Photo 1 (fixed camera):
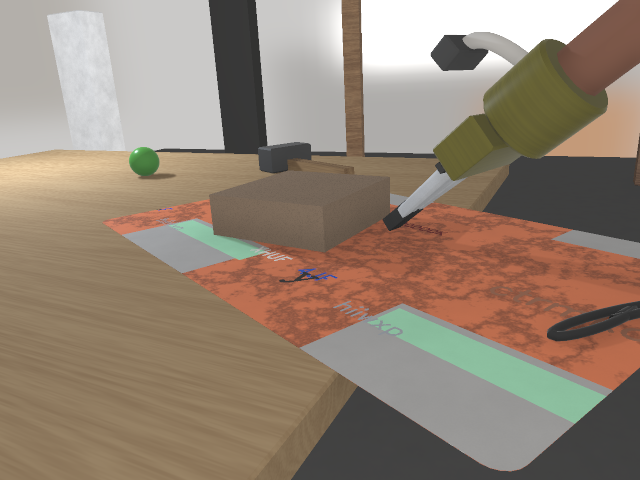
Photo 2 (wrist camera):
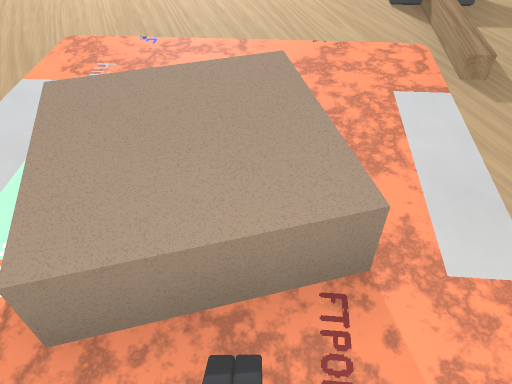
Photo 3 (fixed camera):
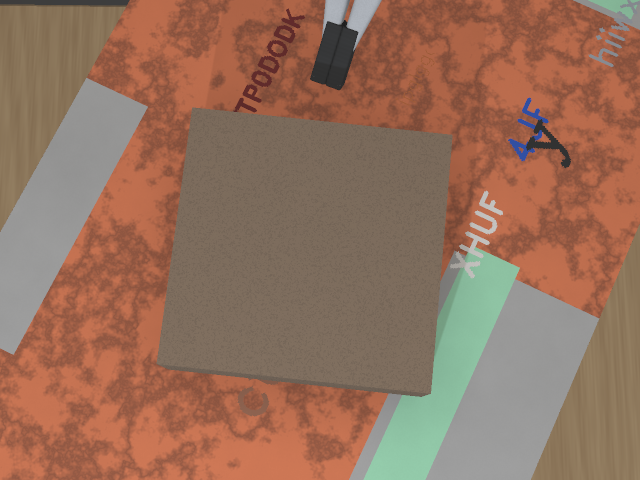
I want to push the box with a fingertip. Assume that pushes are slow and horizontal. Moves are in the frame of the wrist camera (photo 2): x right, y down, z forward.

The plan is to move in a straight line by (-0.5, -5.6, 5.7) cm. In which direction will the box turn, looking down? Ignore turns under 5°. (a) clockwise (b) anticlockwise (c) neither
b
